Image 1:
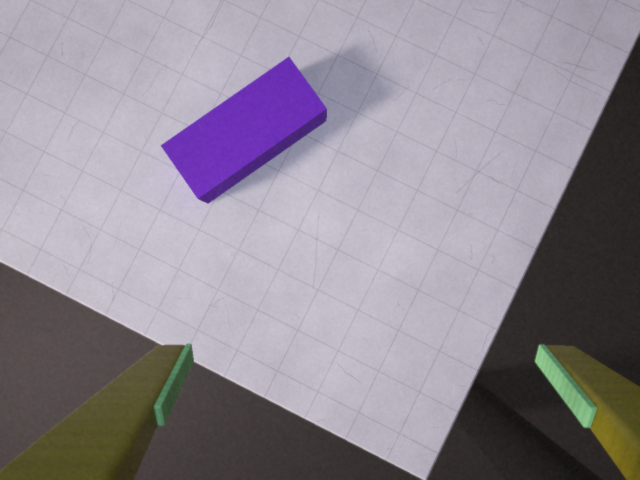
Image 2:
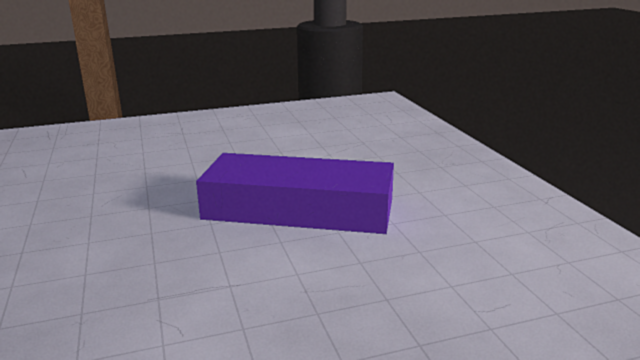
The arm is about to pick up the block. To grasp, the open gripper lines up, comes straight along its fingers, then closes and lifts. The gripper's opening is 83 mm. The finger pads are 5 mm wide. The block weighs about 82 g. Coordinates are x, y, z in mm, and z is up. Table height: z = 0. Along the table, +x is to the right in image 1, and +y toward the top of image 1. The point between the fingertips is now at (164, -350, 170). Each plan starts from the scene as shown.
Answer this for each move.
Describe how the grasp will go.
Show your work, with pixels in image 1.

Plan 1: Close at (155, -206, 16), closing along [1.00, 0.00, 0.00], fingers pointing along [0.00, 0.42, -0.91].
Open fingertips: (260, 70) and (389, 69)
Their height above the table: 16 mm
Way in: clear.
The fingers overlap it by 8 mm from their tips.
They only catch its edge, so the first finger pushes it aside.
Answer: A finger catches its edge, and pushes it aside.

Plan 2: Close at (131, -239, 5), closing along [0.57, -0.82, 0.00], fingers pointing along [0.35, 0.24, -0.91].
Open fingertips: (253, 77) and (323, 177)
Their height above the table: 5 mm
Way in: clear.
The fingers overlap it by 20 mm from their tips.
Width at the pads: 42 mm
Once gripped, the pads press on it about 5° from head-on.
Weight: about 82 g
Center of mass: (247, 132)
The pads can hold that.
Answer: It's held firmly, and lifts cleanly.

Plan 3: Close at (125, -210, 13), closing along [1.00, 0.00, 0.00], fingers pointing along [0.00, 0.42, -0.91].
Open fingertips: (215, 79) and (342, 79)
Their height above the table: 13 mm
Way in: clear.
The fingers overlap it by 11 mm from their tips.
They meet a corner or a slope.
That's too steep for friction to hold.
Answer: It slips out as the fingers close.

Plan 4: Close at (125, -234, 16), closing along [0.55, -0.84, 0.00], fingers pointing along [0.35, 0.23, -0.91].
Open fingertips: (243, 60) and (313, 166)
Their height above the table: 16 mm
Way in: clear.
The fingers overlap it by 8 mm from their tips.
Width at the pads: 41 mm
Once gripped, the pads press on it head-on.
Weight: about 82 g
Center of mass: (247, 132)
The pads can hold that.
Answer: It's held firmly, and lifts cleanly.

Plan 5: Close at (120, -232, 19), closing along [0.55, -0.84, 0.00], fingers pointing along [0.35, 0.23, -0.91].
Open fingertips: (234, 56) and (305, 163)
Their height above the table: 19 mm
Way in: clear.
The fingers overlap it by 5 mm from their tips.
Width at the pads: 41 mm
Once gripped, the pads press on it head-on.
Weight: about 82 g
Center of mass: (247, 132)
The pads can hold that.
Answer: It's held firmly, and lifts cleanly.

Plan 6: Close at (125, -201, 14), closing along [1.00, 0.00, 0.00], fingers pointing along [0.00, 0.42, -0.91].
Open fingertips: (215, 65) and (342, 65)
Their height above the table: 14 mm
Way in: clear.
The fingers overlap it by 11 mm from their tips.
They meet a corner or a slope.
That's too steep for friction to hold.
Answer: It slips out as the fingers close.
